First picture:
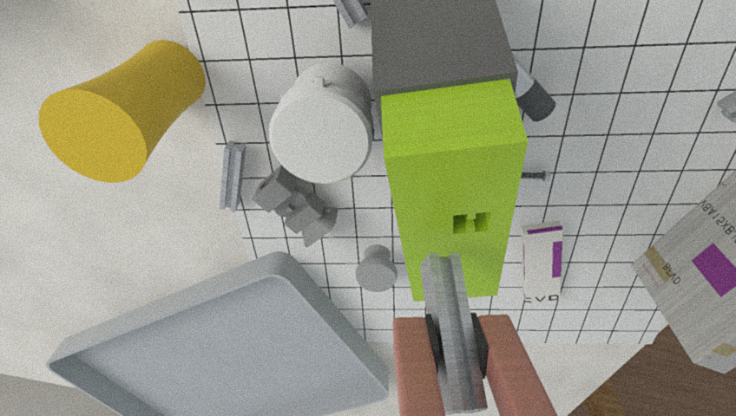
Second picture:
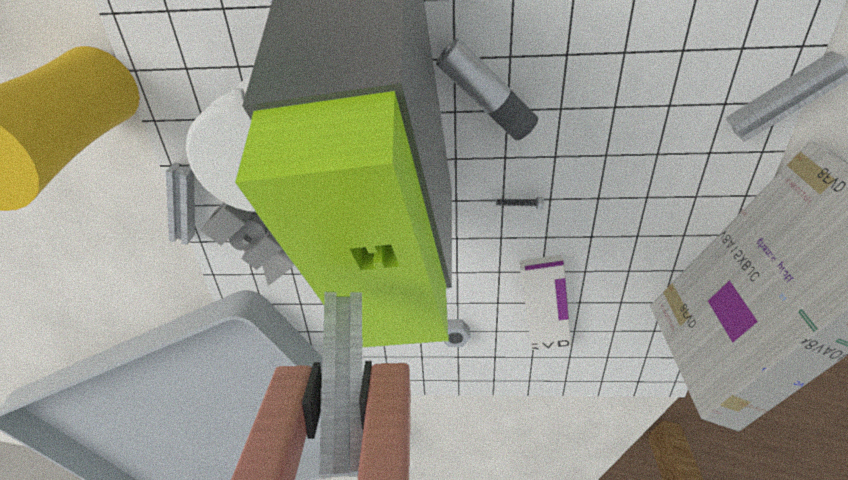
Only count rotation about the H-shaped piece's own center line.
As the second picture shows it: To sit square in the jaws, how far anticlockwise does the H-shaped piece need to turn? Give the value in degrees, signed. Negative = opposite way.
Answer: +11
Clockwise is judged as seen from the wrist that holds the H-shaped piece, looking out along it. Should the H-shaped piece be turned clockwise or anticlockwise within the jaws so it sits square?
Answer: anticlockwise
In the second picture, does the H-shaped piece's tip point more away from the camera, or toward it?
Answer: away
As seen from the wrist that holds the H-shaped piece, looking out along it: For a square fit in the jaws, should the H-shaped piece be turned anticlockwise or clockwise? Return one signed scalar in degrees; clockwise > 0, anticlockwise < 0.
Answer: -11
